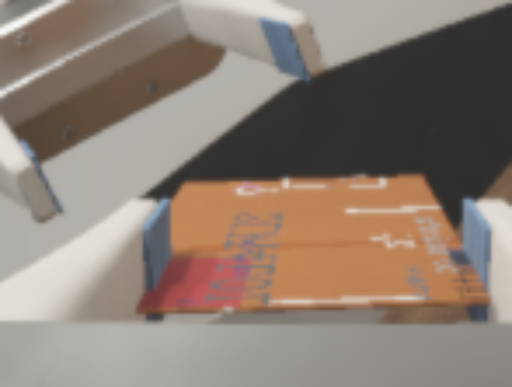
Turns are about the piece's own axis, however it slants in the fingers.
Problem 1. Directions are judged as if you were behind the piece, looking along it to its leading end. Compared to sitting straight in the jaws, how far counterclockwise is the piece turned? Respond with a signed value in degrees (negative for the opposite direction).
2
